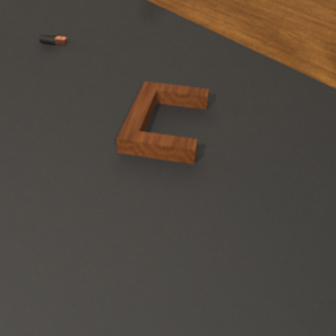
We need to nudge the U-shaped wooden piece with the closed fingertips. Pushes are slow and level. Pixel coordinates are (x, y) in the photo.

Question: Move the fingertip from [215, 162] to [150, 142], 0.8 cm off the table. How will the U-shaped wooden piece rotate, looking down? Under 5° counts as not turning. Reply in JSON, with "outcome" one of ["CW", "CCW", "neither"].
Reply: {"outcome": "CW"}
